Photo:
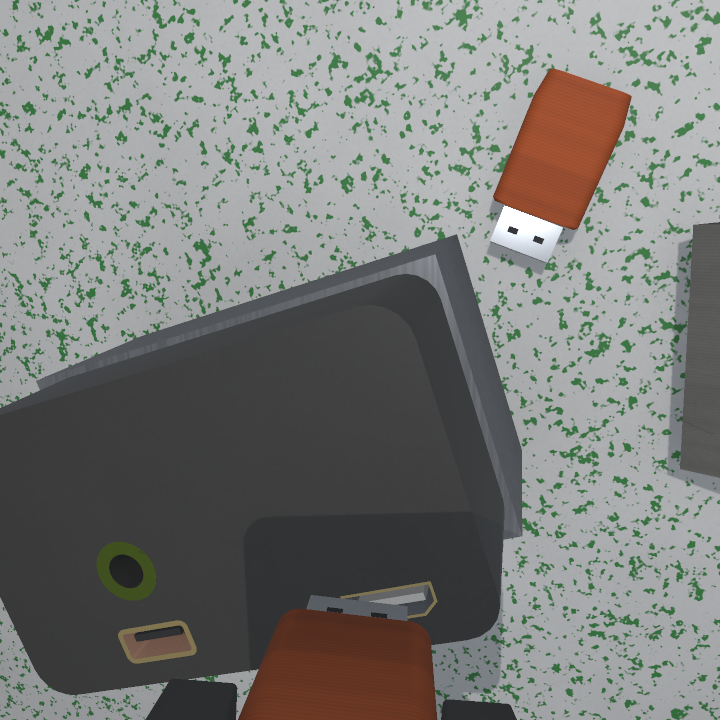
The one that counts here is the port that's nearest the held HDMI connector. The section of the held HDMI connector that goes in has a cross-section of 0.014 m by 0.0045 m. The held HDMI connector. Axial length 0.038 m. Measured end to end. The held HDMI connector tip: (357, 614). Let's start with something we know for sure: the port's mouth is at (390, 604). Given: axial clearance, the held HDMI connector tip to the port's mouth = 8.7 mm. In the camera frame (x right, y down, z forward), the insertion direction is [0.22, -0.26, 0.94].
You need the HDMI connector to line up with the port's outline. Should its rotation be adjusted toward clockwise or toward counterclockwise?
It should be adjusted toward counterclockwise.
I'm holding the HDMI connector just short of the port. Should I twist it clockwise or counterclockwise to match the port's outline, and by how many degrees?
Counterclockwise, 22 degrees.
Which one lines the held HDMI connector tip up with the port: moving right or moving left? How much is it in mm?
4.1 mm right
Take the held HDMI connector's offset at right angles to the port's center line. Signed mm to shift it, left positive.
-4.1 mm
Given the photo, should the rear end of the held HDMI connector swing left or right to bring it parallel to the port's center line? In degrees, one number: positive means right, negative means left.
-5
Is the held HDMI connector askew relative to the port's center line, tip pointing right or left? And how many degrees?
5° left
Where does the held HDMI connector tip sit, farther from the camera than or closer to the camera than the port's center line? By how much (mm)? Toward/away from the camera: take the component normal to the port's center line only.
2.8 mm closer
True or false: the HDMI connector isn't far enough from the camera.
True
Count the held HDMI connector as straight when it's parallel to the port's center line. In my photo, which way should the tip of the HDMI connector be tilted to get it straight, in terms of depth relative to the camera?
Toward the camera
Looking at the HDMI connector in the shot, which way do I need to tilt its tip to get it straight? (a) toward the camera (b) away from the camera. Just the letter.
a
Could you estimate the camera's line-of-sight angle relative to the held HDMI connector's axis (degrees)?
25
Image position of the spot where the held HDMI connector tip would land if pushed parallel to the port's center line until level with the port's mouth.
(370, 580)
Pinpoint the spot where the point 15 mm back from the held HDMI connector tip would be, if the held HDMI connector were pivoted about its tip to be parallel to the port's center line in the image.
(330, 689)
